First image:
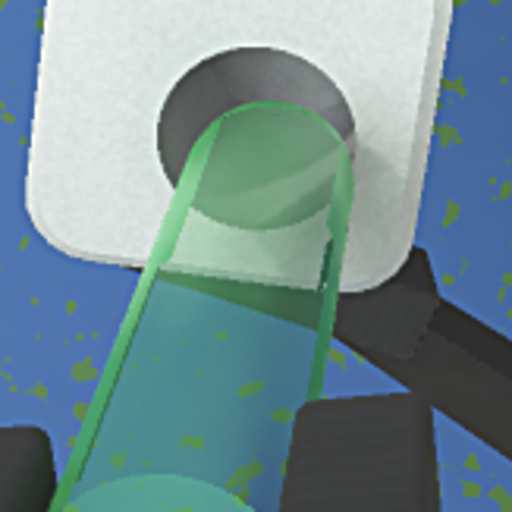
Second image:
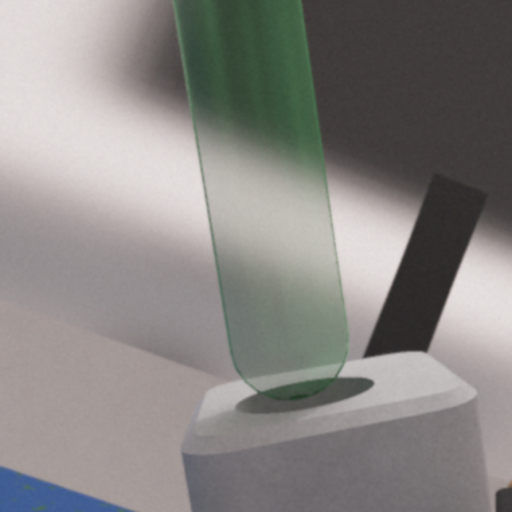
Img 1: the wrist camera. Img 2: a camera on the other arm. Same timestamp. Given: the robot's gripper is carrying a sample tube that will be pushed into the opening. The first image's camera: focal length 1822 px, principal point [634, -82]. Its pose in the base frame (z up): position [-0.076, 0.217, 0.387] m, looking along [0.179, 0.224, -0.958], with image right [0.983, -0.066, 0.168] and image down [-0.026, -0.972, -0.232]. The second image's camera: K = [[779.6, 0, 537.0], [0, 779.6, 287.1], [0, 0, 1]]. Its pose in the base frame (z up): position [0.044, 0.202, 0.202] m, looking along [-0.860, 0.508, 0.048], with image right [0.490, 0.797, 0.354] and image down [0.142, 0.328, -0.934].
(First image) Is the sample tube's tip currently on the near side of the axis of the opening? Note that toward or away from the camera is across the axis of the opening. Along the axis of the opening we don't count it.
no
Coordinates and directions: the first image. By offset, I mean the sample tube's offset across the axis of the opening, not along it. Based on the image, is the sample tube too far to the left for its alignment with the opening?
No
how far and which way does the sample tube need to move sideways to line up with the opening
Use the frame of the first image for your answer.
2.6 mm left
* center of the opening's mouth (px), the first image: [256, 139]
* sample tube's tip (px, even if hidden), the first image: [277, 153]
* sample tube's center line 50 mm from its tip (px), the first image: [216, 377]
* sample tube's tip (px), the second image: [299, 397]
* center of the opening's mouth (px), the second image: [306, 393]
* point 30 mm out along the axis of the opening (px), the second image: [278, 210]
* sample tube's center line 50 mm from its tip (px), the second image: [250, 78]
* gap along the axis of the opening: 0.1 mm
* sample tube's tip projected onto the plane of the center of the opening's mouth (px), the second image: [299, 398]
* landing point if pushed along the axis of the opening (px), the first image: [277, 153]
